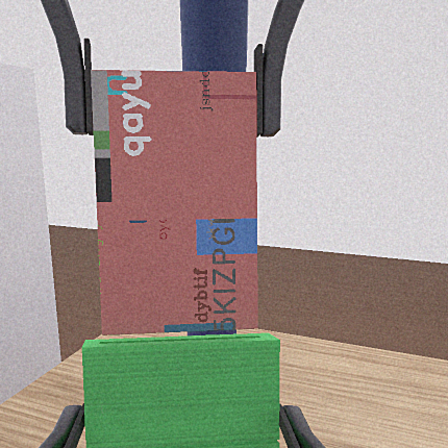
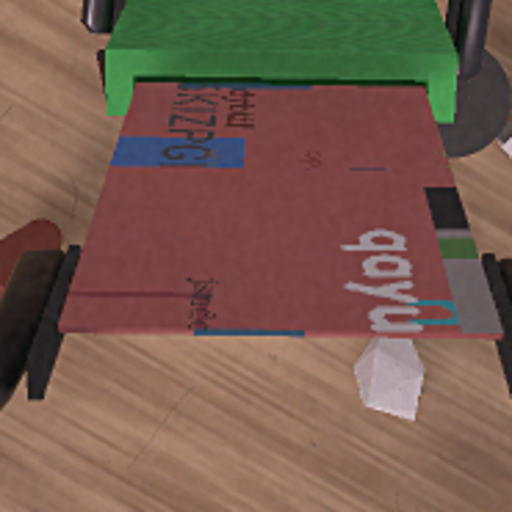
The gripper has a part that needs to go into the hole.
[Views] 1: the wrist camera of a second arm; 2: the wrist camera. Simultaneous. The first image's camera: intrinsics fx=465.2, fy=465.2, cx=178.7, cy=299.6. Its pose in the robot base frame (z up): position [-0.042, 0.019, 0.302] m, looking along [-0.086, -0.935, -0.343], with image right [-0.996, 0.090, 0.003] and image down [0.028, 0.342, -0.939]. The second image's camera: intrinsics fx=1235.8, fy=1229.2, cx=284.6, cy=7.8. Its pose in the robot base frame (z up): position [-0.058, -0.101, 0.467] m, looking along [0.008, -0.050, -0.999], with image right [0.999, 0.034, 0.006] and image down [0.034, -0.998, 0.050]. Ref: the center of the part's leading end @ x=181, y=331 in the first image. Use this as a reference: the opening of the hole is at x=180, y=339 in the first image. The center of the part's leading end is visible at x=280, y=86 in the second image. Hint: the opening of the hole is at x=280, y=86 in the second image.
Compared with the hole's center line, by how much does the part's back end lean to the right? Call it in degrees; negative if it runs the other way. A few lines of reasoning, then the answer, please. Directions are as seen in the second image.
Tip at x=280, y=86
50 mm back along its center line: x=280, y=203
If it were straight, that would be at x=278, y=203
The difference has a component of 1.9 px to the right
At about 6.72 px/mm, that's 1.9 / 6.72 = 0.3 mm
Its back end leans asin(0.3 / 50) = 0° that way
Final answer: 0
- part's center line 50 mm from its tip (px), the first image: x=177, y=184
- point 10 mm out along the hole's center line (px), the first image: x=180, y=311
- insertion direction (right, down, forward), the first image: [0.02, 0.99, 0.11]
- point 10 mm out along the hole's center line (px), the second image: x=280, y=105
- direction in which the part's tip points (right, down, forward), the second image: [0.00, -0.29, 0.96]
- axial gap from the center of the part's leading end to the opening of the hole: 2.9 mm
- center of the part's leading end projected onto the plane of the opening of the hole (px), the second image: x=280, y=81
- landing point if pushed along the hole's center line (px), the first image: x=181, y=340
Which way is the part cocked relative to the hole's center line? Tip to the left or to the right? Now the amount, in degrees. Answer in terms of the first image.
0 degrees
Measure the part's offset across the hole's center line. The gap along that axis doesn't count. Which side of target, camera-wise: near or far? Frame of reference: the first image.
Near.
